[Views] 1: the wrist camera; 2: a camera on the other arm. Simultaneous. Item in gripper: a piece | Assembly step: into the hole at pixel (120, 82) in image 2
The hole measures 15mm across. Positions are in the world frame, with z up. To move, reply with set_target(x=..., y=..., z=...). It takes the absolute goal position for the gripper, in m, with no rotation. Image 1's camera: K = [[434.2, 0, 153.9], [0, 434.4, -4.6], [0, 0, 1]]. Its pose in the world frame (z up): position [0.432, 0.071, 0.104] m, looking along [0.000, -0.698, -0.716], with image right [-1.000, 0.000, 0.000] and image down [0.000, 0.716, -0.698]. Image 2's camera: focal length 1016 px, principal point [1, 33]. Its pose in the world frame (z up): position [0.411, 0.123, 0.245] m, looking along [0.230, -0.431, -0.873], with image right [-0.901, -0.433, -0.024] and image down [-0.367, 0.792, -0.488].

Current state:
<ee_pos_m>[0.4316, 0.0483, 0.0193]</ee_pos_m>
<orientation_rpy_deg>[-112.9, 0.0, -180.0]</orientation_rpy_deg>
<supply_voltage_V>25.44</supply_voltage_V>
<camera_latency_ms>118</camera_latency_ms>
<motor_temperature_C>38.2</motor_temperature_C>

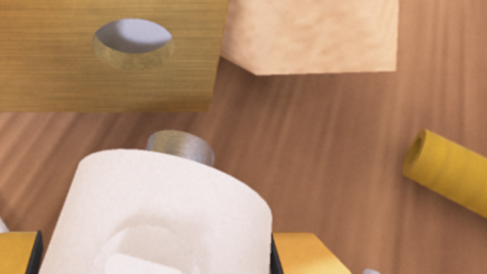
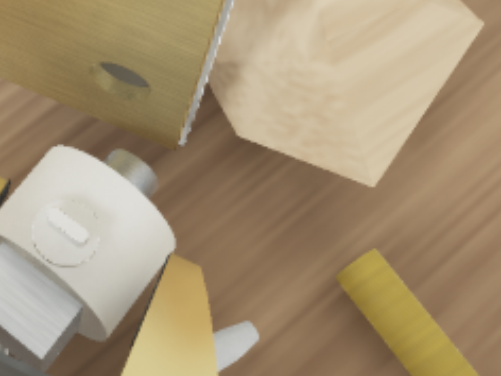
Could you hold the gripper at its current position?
set_target(x=0.4316, y=0.0483, z=0.0193)
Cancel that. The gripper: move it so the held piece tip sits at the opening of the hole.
set_target(x=0.4409, y=0.0395, z=0.0407)
